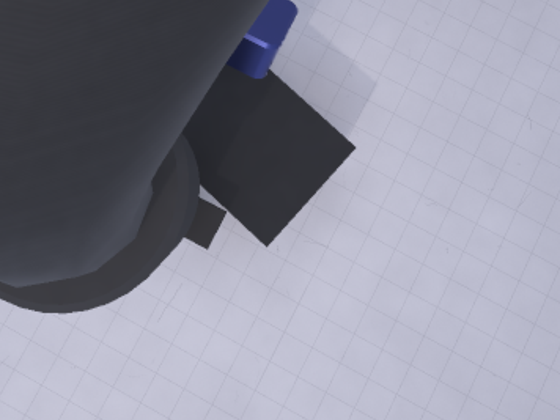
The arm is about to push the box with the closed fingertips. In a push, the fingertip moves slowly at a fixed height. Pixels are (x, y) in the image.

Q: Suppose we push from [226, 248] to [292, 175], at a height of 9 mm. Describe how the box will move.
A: It slides, and turns counterclockwise by about 40° (seen from above).
